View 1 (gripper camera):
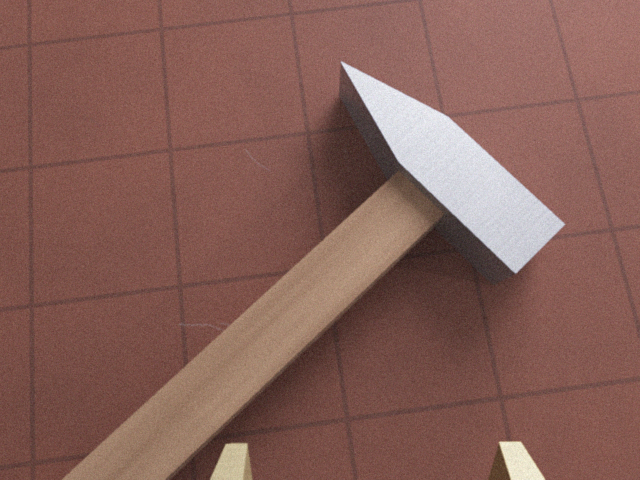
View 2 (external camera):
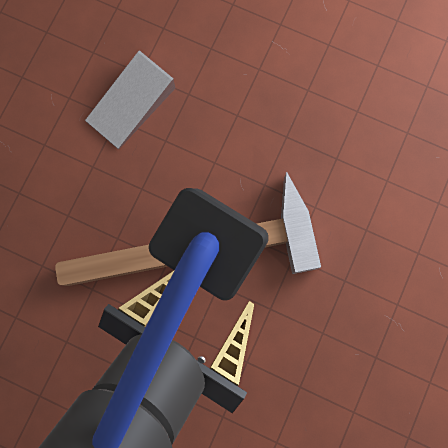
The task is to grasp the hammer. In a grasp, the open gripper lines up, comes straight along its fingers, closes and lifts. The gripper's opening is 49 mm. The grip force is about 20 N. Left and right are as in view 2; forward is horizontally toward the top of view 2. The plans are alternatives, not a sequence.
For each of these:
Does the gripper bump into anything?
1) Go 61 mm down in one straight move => Yes.
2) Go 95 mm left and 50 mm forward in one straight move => No.
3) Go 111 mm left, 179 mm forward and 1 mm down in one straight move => No.
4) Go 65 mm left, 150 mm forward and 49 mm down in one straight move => Yes.
